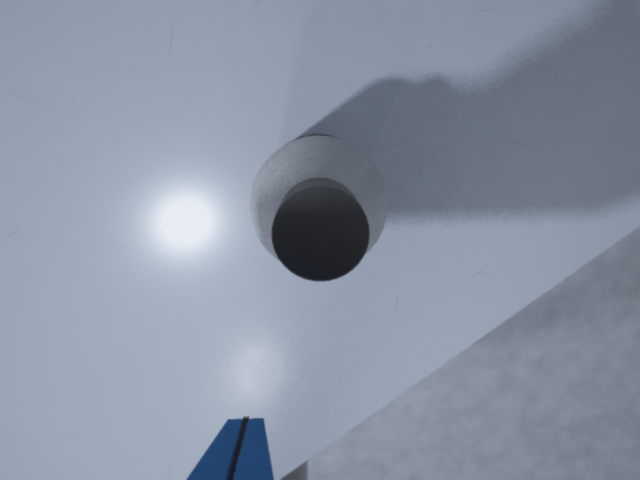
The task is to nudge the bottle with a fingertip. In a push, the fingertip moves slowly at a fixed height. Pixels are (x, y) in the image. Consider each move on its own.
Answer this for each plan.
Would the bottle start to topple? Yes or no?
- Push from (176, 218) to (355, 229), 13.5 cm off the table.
Yes
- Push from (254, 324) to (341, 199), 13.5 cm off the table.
Yes
